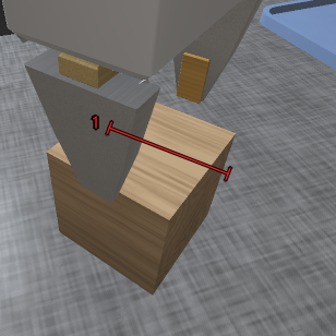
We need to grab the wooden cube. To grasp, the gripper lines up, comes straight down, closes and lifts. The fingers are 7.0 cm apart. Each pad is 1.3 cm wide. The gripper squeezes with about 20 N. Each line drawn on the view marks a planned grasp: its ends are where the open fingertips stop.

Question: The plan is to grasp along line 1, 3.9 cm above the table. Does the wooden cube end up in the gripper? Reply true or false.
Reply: true
